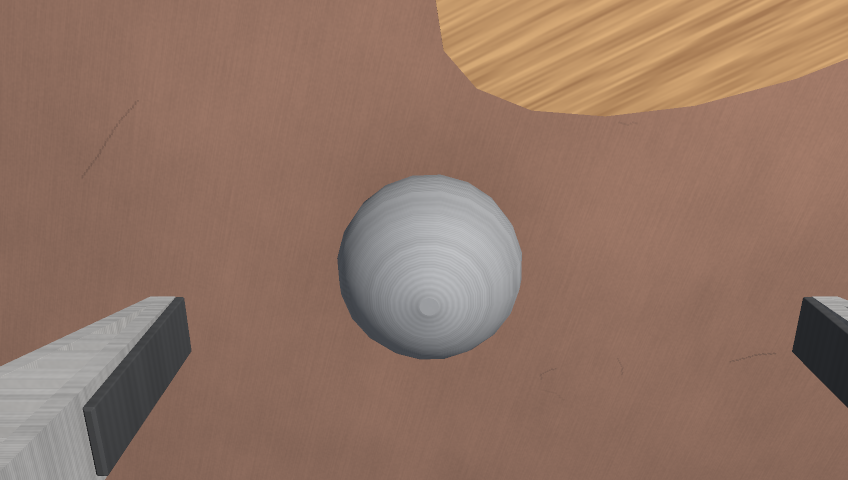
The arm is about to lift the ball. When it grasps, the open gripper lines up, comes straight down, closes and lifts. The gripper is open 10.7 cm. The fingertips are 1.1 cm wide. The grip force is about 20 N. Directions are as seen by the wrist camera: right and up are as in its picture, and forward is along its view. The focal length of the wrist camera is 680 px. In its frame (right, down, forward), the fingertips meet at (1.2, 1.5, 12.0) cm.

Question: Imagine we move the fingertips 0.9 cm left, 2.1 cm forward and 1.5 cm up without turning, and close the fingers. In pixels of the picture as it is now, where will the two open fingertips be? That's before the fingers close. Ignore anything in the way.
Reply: (180, 241) and (696, 241)

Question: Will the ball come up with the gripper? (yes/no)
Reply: no

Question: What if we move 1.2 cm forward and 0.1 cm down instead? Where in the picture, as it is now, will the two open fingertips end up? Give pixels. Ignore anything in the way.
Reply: (210, 319) and (761, 319)
